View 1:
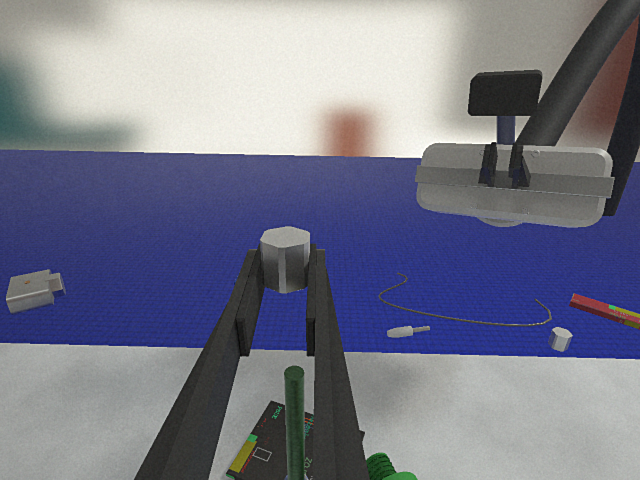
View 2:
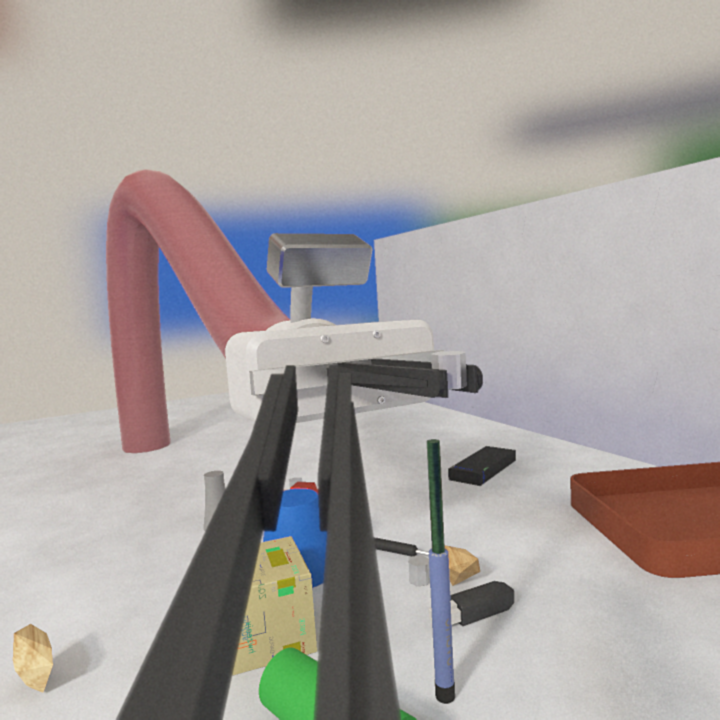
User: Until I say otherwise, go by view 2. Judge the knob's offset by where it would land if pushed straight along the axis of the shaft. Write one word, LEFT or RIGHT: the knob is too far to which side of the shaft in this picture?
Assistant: RIGHT

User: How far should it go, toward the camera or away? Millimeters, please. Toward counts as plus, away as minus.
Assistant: -7.2 mm

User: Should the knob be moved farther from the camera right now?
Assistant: Yes
